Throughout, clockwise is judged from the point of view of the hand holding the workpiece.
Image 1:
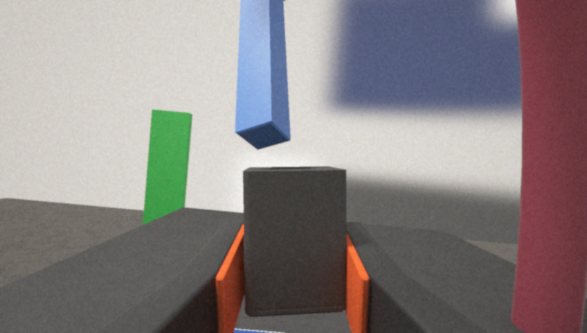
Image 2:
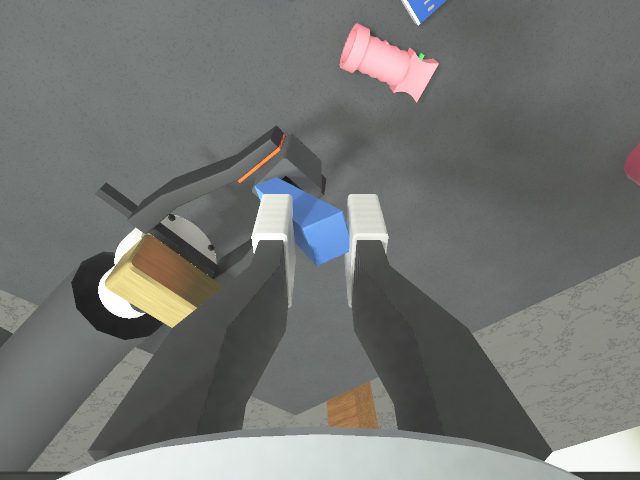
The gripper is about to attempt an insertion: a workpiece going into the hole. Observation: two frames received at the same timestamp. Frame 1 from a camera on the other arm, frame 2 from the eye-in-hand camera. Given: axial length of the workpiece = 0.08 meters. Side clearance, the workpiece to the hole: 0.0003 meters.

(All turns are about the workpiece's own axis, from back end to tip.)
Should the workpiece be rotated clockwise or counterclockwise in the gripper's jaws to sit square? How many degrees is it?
Clockwise, 19°
